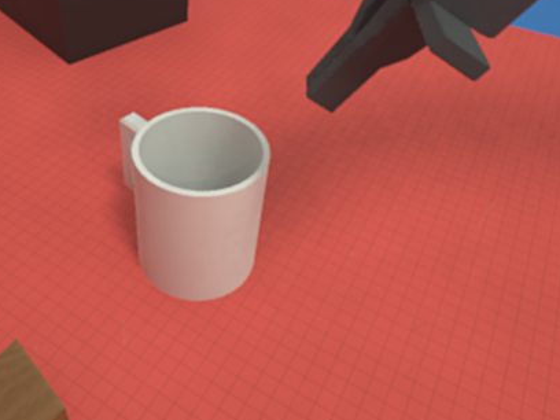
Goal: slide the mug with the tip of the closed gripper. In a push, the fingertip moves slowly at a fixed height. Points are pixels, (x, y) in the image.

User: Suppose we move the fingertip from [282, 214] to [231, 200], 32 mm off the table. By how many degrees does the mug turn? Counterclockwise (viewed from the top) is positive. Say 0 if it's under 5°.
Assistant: 10
